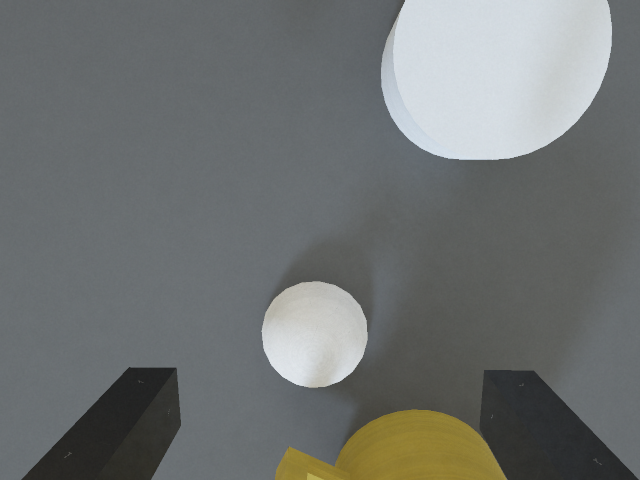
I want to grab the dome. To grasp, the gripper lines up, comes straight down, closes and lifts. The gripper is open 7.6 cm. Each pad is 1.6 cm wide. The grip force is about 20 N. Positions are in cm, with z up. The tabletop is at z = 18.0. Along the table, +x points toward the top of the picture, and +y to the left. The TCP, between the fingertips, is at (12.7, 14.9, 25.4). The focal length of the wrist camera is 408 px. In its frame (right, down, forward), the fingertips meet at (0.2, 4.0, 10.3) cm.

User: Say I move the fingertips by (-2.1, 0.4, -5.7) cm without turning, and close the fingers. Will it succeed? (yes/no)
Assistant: no

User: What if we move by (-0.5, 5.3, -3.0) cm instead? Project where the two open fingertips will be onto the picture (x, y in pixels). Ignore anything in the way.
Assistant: (53, 355) and (283, 357)

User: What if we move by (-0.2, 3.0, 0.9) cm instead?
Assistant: (37, 422) and (361, 426)

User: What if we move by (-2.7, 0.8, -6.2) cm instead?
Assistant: (217, 370) and (400, 372)

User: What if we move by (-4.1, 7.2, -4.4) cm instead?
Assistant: (42, 424) and (239, 427)
